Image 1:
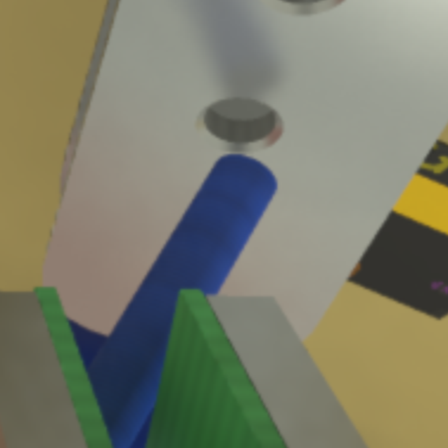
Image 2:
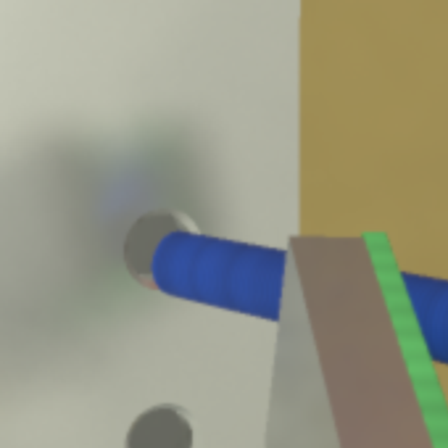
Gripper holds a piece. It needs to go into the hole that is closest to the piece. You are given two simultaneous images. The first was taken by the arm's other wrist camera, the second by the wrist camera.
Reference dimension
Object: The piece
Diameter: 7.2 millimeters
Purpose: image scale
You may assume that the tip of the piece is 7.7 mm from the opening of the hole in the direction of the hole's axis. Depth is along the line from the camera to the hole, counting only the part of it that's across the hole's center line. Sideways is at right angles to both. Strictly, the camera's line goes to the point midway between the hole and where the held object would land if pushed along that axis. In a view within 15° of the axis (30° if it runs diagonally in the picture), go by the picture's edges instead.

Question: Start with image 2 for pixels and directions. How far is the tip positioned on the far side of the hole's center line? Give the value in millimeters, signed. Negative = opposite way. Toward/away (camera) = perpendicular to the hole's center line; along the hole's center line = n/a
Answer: -1.0

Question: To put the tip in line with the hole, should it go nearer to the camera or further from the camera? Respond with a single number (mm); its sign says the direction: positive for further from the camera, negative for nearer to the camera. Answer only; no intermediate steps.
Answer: 1.0

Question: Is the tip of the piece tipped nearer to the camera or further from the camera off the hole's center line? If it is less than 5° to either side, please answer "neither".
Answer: Nearer

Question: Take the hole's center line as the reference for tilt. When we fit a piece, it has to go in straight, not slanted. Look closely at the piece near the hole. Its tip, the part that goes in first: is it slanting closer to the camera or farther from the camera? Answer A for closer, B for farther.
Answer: A

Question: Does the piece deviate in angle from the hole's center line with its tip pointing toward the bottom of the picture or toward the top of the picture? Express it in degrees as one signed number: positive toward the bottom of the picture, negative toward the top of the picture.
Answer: 11

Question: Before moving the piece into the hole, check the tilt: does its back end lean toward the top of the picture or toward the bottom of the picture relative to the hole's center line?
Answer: Up
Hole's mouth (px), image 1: [239, 126]
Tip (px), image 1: [245, 177]
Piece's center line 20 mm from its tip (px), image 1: [170, 303]
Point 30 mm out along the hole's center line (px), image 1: [221, 338]
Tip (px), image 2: [177, 263]
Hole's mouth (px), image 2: [163, 249]
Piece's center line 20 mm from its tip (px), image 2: [308, 291]
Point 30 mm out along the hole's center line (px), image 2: [273, 311]
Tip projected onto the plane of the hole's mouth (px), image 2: [153, 249]
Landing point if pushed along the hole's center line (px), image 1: [248, 128]

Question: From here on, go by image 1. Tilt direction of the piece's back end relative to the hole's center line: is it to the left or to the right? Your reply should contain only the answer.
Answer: Left
